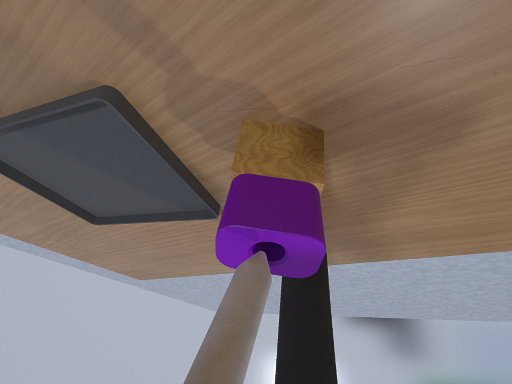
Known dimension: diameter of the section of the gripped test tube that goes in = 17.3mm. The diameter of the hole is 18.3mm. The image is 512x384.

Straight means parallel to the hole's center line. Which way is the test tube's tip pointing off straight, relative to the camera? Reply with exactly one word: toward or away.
away
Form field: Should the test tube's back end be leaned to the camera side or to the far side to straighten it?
The back end should be leaned 11.5° to the far side.
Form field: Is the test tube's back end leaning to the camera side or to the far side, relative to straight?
The back end leans 11.5° to the camera side.
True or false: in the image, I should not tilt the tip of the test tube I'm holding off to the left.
False
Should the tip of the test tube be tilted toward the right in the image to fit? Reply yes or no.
no
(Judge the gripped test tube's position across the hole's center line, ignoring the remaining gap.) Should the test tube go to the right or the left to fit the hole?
It should go to the right.
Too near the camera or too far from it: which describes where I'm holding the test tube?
Too near the camera.
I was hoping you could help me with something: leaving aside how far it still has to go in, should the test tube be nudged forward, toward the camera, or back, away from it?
back
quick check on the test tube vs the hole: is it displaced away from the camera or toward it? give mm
toward the camera, 9 mm
